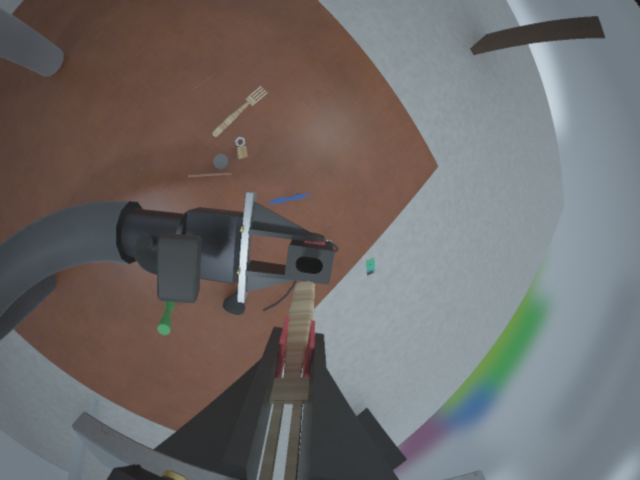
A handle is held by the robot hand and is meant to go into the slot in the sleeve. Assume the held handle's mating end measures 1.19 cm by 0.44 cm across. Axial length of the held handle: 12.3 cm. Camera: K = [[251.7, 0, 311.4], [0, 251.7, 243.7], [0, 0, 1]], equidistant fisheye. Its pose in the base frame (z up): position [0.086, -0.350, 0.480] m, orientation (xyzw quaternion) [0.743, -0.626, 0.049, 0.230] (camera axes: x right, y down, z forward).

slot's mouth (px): [309, 265]
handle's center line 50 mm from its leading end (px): [299, 325]
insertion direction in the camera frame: [0.03, -0.21, 0.98]
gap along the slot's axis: 26 mm
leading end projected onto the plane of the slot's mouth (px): [307, 270]
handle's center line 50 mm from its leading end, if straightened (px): [298, 325]
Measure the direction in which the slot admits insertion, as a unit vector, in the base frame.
[0.00, -0.40, -0.92]
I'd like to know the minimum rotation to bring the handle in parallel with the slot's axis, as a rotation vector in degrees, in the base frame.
[0, 0, 0]
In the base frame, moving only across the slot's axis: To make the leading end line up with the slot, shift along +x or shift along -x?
+x
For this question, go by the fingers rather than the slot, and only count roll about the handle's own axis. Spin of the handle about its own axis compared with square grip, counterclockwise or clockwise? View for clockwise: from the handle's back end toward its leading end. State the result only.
counterclockwise
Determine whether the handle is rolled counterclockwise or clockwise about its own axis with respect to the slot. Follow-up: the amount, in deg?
counterclockwise, 14 degrees
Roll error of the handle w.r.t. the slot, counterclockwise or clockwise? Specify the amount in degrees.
counterclockwise, 14 degrees
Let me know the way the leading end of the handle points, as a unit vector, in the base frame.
[0.00, -0.39, -0.92]
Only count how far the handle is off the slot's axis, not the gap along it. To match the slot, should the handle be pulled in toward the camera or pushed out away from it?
Pulled in
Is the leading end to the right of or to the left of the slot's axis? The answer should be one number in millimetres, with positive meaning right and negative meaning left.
-1
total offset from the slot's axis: 4 mm
